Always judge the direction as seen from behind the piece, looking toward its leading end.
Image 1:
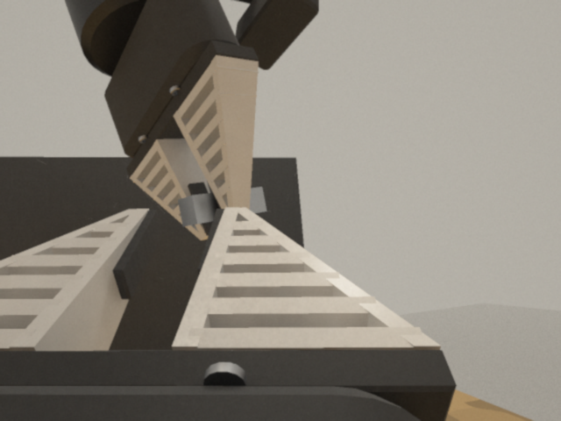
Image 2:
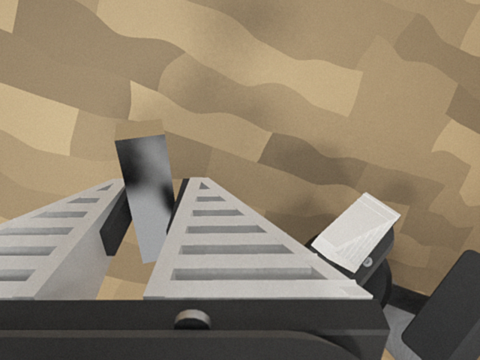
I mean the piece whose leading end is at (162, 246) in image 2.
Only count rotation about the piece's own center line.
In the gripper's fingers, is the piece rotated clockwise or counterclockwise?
Counterclockwise
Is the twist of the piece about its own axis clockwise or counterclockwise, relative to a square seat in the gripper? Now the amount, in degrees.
17° counterclockwise
